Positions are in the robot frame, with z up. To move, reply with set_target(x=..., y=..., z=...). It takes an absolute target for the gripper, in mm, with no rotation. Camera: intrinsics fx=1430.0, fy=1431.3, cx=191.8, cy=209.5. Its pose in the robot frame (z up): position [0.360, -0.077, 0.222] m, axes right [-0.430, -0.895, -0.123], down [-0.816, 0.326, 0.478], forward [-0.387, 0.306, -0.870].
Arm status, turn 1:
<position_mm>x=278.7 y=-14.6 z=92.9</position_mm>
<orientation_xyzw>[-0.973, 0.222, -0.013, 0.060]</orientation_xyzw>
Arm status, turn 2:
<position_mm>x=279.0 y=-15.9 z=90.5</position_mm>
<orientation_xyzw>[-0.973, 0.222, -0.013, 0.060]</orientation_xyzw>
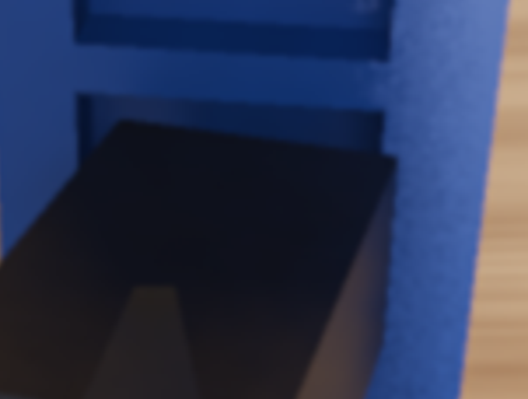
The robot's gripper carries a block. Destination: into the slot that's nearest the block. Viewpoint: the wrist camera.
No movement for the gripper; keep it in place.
set_target(x=279.0, y=-15.9, z=90.5)
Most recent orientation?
[-0.973, 0.222, -0.013, 0.060]
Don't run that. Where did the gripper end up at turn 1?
x=278.7 y=-14.6 z=92.9
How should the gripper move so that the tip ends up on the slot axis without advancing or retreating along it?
set_target(x=281.3, y=-11.8, z=90.5)
